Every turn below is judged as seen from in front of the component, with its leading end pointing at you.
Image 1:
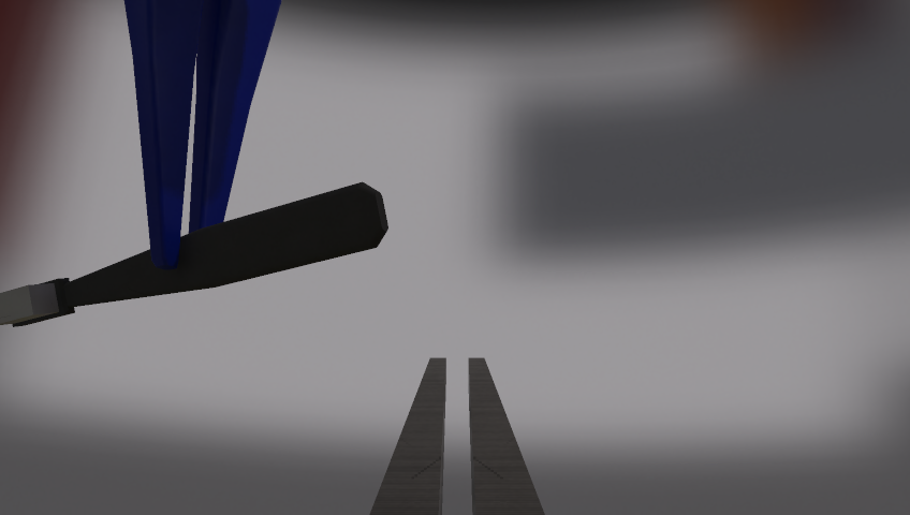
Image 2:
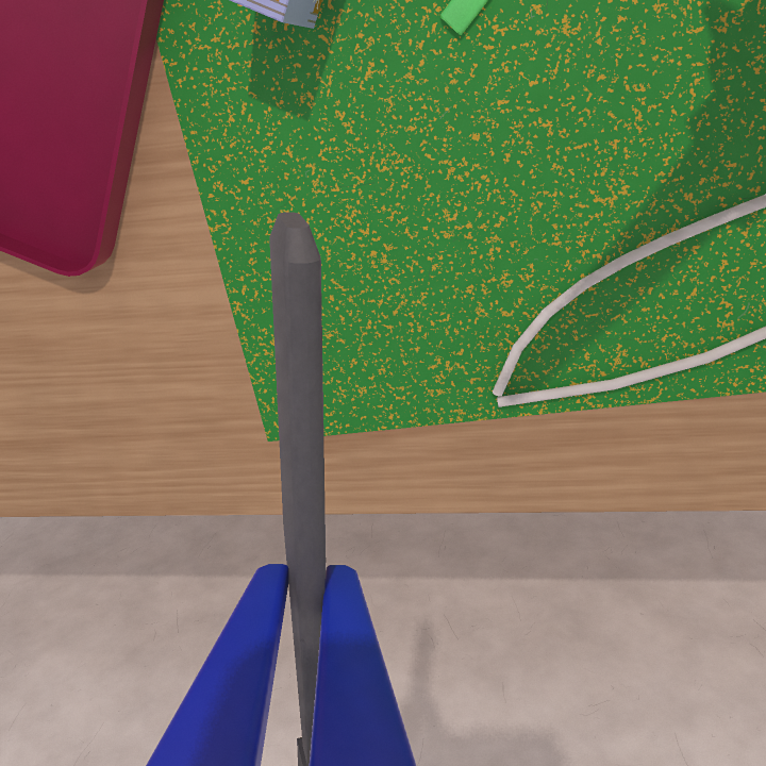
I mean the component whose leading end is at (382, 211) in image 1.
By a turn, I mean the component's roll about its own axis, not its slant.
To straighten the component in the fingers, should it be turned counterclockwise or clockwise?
clockwise
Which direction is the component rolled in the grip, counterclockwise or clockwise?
counterclockwise
